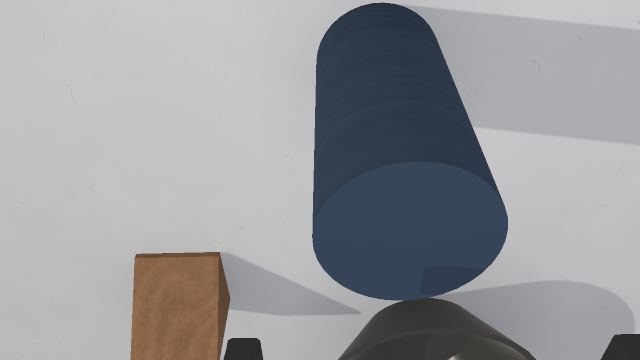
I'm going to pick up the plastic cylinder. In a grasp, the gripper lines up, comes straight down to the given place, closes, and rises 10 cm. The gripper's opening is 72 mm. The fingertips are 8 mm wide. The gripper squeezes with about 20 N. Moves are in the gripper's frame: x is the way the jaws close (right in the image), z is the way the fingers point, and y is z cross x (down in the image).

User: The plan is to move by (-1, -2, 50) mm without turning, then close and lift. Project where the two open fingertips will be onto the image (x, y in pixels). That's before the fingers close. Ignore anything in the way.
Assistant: (276, 192) and (530, 188)

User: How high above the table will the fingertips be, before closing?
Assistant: 67 mm

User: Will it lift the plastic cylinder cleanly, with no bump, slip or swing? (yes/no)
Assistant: yes

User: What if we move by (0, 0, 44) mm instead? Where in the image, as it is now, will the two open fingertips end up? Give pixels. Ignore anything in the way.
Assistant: (276, 212) and (538, 209)

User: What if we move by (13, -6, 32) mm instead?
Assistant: (325, 225) and (612, 221)
